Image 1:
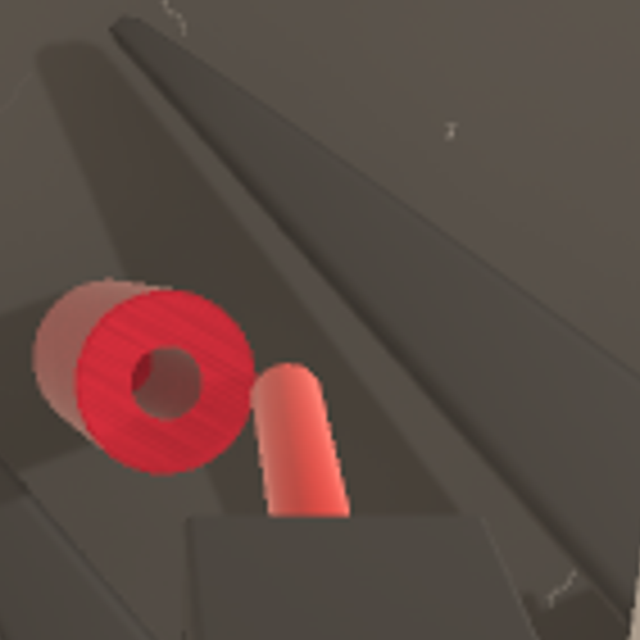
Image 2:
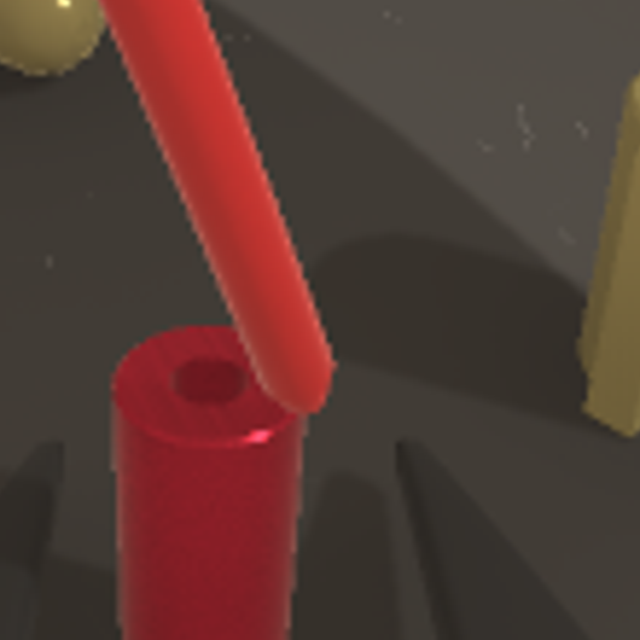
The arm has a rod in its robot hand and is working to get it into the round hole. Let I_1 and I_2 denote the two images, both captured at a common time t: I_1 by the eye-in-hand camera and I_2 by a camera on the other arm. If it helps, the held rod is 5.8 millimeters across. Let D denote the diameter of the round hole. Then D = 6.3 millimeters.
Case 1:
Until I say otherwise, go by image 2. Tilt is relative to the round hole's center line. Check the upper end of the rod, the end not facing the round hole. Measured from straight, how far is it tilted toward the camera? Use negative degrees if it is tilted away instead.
9.3°
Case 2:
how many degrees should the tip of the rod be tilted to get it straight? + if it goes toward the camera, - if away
+9.3°
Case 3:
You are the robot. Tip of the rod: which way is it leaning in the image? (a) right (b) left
a
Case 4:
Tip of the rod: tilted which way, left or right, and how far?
17.5° to the right
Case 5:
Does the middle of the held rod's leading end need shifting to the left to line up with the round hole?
yes
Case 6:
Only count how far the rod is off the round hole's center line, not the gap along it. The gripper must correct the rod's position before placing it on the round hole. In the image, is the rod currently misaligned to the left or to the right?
To the right
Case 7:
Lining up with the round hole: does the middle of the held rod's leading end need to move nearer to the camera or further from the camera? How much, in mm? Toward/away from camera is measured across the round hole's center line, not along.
further, 5.6 mm
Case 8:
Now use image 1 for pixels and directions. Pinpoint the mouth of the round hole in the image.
(166, 383)
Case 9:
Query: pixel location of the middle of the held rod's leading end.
(283, 380)
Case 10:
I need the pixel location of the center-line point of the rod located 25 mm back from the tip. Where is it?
(308, 509)
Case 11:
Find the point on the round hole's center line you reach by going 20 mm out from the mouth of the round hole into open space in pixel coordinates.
(212, 404)
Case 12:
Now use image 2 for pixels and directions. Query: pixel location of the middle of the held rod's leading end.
(307, 401)
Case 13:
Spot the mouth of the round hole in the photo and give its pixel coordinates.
(209, 380)
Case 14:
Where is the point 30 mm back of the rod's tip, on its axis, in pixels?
(189, 99)
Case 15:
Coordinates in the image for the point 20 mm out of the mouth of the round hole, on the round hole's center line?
(213, 167)
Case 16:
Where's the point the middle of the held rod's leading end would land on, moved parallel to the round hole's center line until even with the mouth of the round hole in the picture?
(305, 428)
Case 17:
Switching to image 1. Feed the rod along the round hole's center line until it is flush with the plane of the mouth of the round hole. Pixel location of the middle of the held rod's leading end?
(275, 378)
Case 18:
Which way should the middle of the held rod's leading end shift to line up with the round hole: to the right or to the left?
left
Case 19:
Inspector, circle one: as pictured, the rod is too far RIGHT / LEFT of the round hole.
Right
